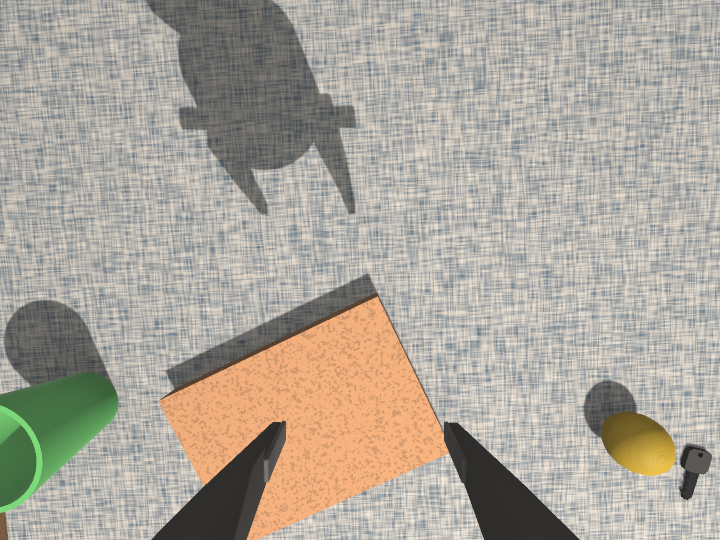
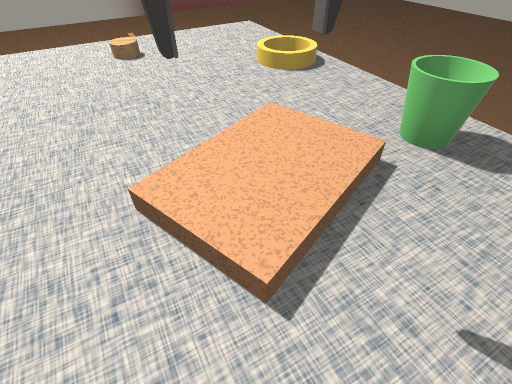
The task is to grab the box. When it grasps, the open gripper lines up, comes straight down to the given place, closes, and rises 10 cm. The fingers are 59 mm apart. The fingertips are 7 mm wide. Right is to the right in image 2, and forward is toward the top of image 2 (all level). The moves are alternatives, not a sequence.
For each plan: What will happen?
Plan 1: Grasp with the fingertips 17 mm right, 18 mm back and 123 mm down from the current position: It slips out as the fingers close.
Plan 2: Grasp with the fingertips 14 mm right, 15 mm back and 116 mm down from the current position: It slips out as the fingers close.
